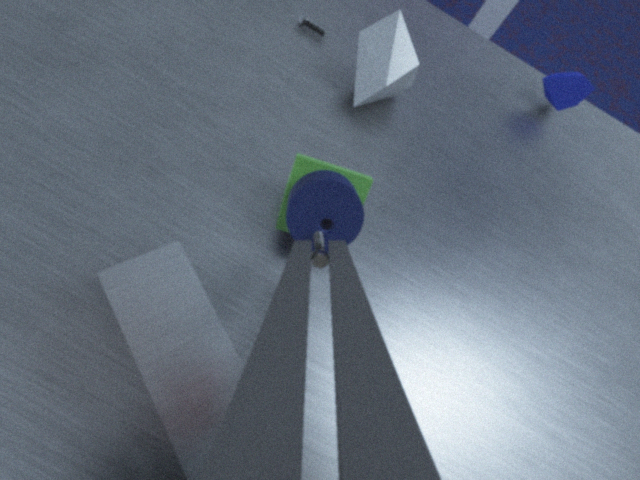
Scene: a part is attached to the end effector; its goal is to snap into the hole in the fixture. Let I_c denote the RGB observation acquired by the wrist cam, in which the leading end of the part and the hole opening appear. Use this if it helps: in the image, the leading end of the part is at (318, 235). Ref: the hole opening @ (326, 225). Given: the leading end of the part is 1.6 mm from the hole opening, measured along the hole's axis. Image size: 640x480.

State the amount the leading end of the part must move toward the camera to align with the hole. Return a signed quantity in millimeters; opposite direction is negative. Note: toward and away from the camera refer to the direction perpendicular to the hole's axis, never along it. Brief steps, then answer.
Tip at (318, 235), hole at (326, 225)
Gap along the axis ≈ 1.6 mm
Pushed straight in, it lands at (318, 233)
Its miss has a component of 7.2 px away from the camera
Scale that way ≈ 2.18 px/mm
Offset = 7.2 / 2.18 = 3.3 mm
=> 3.3
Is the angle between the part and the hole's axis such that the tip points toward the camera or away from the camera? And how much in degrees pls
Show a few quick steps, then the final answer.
If it were straight, the part would be seen about 25° from end-on
It's seen about 29° from end-on
Its rear end leans 29 - 25 = 4° away from the camera, so its tip points toward the camera
=> 4 deg toward
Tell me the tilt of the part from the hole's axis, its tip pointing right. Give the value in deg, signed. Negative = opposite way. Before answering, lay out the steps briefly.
Tip at (318, 235)
10 mm back along its center line: (319, 247)
If it were straight, that would be at (319, 246)
The difference has a component of 0.3 px left
At about 2.57 px/mm, that's 0.3 / 2.57 = 0.1 mm
Its rear end leans asin(0.1 / 10) = 1° that way, so its tip points right
=> 1
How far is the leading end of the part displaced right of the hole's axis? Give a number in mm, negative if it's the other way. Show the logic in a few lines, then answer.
Tip at (318, 235), hole at (326, 225)
Gap along the axis ≈ 1.6 mm
Pushed straight in, it lands at (318, 233)
Its miss has a component of 9.4 px left
Scale that way ≈ 2.39 px/mm
Offset = 9.4 / 2.39 = 3.9 mm
=> -3.9
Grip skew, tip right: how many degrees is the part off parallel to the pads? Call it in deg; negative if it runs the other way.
-3
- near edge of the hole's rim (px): (325, 219)
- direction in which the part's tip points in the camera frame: [-0.04, -0.50, 0.87]
